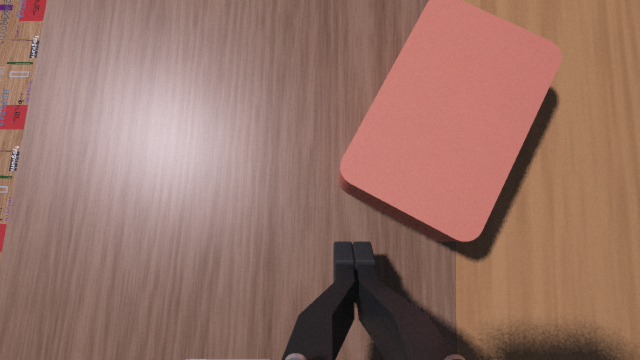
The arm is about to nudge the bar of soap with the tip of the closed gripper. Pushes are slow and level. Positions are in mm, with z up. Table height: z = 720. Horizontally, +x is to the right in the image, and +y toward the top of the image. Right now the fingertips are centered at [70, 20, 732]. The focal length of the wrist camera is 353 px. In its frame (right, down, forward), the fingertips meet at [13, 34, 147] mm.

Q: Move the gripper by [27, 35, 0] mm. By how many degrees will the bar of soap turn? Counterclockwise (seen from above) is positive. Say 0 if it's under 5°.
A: 0
